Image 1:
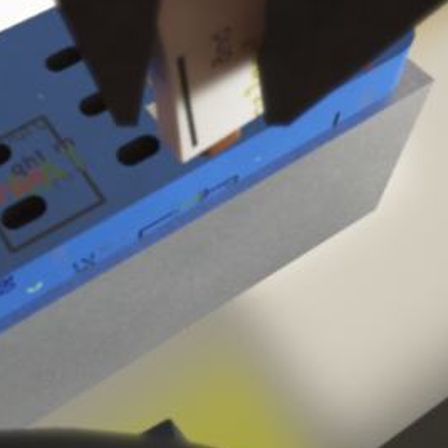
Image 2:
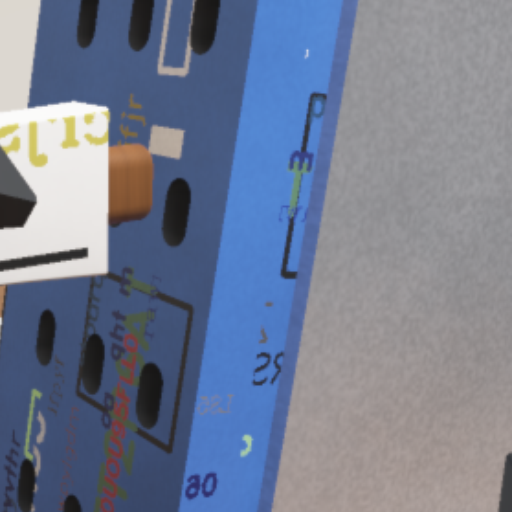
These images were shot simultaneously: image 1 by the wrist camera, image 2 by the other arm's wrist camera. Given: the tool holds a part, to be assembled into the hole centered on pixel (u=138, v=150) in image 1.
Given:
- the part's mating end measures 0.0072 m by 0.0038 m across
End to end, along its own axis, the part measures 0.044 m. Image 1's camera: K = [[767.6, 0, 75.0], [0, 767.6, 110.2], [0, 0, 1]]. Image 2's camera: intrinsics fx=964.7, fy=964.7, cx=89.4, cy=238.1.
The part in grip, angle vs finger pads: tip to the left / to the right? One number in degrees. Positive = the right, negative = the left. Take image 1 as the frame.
11.8
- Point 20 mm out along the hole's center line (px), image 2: [25, 203]
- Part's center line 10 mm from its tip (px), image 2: [50, 193]

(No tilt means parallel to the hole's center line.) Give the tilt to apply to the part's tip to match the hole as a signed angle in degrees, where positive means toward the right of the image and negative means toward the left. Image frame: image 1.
-6.7°

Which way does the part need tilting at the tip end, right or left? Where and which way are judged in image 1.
Left
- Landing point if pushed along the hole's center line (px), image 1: [210, 196]

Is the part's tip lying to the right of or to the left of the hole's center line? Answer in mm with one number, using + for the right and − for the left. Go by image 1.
12.1

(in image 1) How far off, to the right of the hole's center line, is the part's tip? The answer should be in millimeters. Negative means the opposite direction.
12.1
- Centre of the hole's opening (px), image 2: [176, 212]

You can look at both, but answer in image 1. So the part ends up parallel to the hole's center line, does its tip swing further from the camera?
No

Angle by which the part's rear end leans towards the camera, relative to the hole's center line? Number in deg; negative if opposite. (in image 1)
6.9
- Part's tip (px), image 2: [141, 181]

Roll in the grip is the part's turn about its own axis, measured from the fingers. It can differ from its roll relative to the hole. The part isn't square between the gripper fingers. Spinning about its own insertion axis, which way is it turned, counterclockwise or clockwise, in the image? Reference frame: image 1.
counterclockwise

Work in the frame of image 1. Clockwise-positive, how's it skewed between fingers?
-30.2°
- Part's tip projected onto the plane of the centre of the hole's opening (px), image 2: [264, 191]
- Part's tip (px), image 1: [216, 139]
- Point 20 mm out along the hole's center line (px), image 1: [136, 73]

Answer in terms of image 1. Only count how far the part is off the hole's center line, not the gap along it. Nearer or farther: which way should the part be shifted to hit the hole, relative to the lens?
Farther

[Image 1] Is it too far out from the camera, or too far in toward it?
Too far in toward the camera, 8.4 mm.
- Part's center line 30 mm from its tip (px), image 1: [203, 11]
